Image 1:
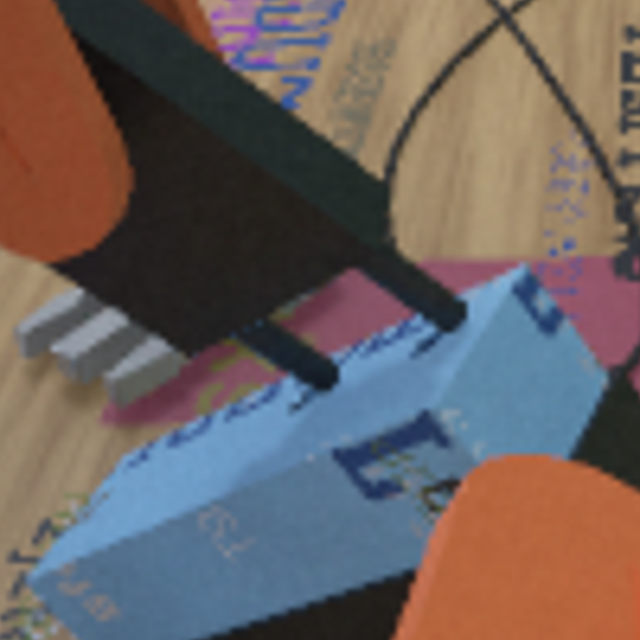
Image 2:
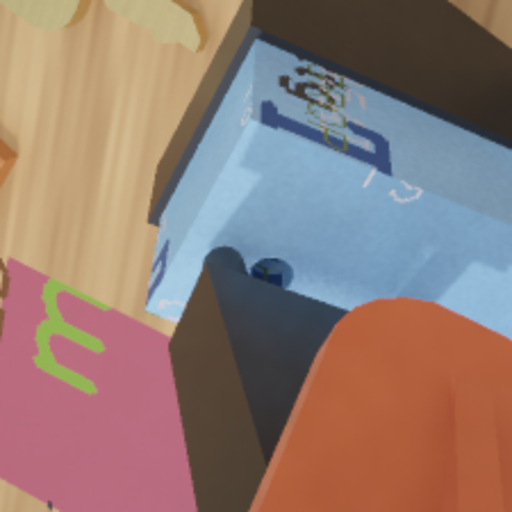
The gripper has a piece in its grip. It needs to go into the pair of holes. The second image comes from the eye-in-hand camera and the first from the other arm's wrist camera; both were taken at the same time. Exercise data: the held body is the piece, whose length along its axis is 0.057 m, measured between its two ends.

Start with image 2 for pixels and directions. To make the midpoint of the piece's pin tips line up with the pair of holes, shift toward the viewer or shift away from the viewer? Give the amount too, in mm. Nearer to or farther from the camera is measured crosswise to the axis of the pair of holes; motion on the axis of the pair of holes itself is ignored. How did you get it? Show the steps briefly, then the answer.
Image 2: tip at [312, 295], pair of holes at [357, 307]
Image 1: tip at [392, 351], pair of holes at [363, 372]
Let g be the gap along the axis, d the offset away from image 2's camera, and s the offset to the right in image 2
s ≈ -4.7 mm
In image 2 it looks -1.6 mm out along the axis: 0.65 g + 0.76 d + 0.02 s = -1.6
In image 1 it looks -0.2 mm out along the axis: 0.96 g + 0.26 d + 0.07 s = -0.2
Solving: g = 0.9 mm, d = -2.7 mm
Answer: Away, 2.7 mm

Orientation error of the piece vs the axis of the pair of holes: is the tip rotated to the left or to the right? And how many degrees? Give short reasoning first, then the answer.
Tip at [312, 295]
10 mm back along its center line: [330, 331]
If it were straight, that would be at [312, 360]
The difference has a component of 18.7 px to the right
At about 10.26 px/mm, that's 18.7 / 10.26 = 1.8 mm
Its rear end leans asin(1.8 / 10) = 10° that way, so its tip points to the left
Answer: Left, 10°

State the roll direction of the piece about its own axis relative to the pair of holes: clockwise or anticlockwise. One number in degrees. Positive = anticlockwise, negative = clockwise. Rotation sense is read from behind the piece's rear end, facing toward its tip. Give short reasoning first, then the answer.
Across its tip, its midline runs from [304, 312] to [320, 278]
Matched to the pair of holes, that would run from [304, 312] to [320, 278]
So it's rolled about 0°
Answer: 0

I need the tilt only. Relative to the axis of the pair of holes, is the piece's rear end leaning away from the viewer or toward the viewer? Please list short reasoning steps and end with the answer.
If it were straight, the piece would be seen about 40° from end-on
It's seen about 23° from end-on
Its rear end leans 40 - 23 = 17° toward the viewer, so its tip points away from the viewer
Answer: Toward

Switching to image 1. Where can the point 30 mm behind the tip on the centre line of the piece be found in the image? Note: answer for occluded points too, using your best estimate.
[181, 204]

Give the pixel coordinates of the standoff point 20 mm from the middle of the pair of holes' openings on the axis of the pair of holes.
[253, 234]

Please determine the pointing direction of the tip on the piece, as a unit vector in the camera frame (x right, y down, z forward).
[0.67, 0.45, 0.59]

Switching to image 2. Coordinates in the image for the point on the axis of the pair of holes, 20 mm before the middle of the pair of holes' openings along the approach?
[365, 445]

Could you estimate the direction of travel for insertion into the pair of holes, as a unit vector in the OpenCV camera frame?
[-0.13, -0.55, 0.82]

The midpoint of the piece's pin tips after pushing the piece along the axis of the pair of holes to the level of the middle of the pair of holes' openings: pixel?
[312, 289]

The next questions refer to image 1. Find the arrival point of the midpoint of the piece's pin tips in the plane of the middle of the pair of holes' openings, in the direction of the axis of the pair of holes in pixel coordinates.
[396, 357]

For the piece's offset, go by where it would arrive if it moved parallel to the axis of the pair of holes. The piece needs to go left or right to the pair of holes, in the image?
Left

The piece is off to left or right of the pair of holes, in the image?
Right
